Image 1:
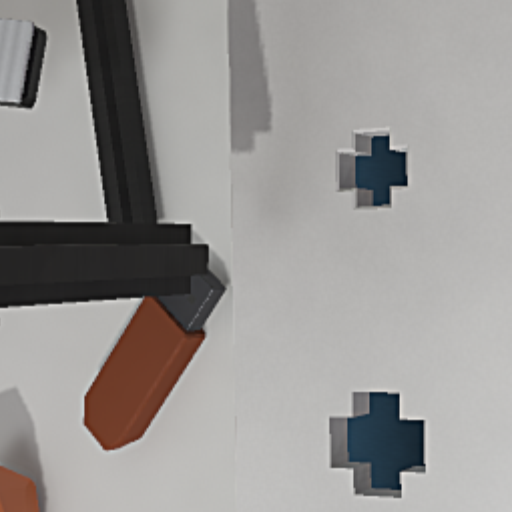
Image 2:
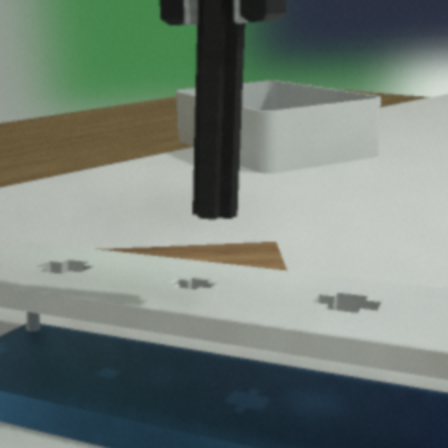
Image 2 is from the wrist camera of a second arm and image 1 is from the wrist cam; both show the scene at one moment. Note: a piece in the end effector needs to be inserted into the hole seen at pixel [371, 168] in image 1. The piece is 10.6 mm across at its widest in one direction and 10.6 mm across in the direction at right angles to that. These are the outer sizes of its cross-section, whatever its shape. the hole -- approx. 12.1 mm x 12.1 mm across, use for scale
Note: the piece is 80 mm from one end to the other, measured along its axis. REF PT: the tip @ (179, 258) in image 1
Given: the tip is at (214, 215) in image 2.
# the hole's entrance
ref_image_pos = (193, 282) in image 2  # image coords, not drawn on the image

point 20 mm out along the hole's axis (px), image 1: (314, 158)
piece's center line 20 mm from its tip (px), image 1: (95, 260)
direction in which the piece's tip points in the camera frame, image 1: [0.45, -0.02, 0.89]
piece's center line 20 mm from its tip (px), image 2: (217, 136)
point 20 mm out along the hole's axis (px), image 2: (194, 216)
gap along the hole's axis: 24.5 mm
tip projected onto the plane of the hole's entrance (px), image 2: (213, 308)
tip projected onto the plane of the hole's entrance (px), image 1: (261, 259)

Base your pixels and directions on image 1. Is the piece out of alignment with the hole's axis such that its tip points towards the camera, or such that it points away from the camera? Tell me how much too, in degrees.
1 degree towards

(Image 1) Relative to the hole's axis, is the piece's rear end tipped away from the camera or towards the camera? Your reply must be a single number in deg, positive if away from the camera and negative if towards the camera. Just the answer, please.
1

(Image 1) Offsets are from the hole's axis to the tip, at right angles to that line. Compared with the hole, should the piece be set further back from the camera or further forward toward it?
Further forward

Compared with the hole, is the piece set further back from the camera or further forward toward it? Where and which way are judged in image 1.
Further back

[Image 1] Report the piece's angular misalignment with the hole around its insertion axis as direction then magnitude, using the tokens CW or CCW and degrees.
CW 3

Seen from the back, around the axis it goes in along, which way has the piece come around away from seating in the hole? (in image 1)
Clockwise
